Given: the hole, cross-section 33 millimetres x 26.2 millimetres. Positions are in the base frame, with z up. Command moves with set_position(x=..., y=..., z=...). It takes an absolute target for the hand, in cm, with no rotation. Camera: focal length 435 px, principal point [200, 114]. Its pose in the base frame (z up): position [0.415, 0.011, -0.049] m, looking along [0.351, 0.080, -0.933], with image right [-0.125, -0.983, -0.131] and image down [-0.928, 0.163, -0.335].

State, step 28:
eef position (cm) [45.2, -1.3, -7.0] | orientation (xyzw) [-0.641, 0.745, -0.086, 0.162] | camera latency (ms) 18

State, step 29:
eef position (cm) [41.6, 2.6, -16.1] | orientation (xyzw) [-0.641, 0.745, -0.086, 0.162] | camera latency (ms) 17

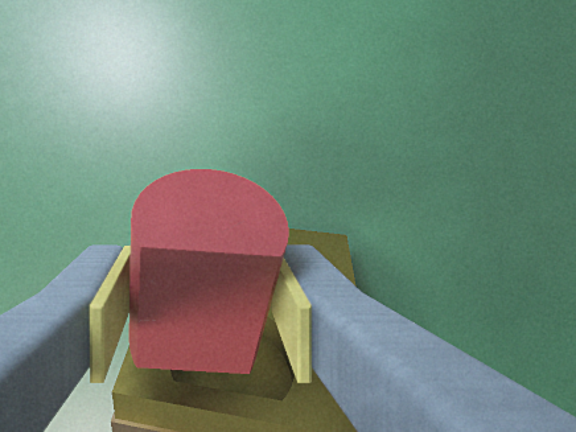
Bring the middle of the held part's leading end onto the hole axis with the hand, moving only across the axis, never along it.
set_position(x=41.7, y=1.6, z=-16.5)

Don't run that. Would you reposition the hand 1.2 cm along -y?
set_position(x=41.6, y=1.4, z=-16.1)

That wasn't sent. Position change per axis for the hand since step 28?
[-3.6, 3.9, -9.1]
